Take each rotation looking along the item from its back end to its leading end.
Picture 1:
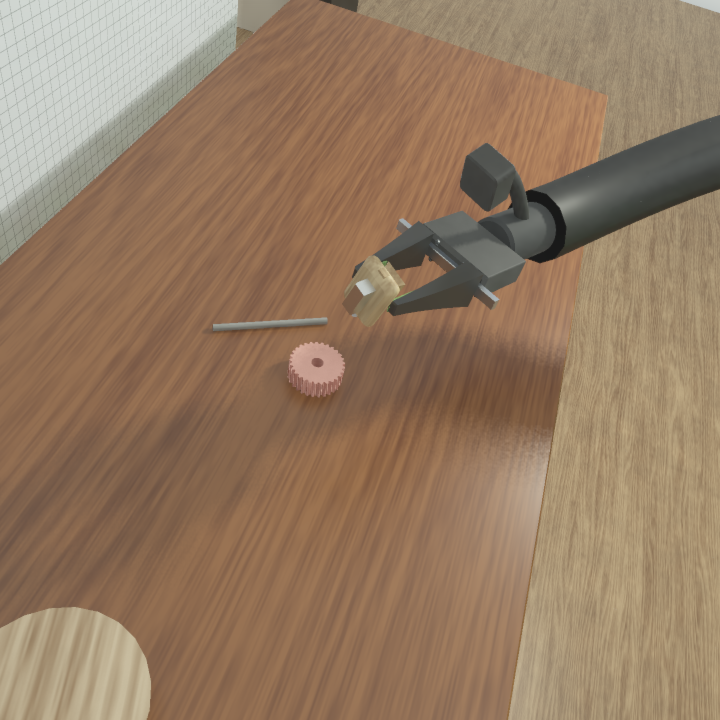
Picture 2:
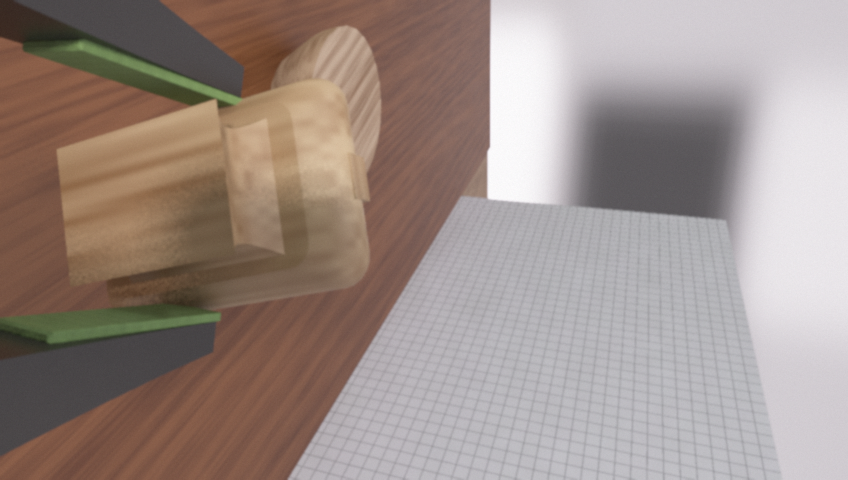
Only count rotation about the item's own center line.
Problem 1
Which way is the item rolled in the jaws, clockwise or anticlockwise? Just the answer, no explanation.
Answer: Anticlockwise
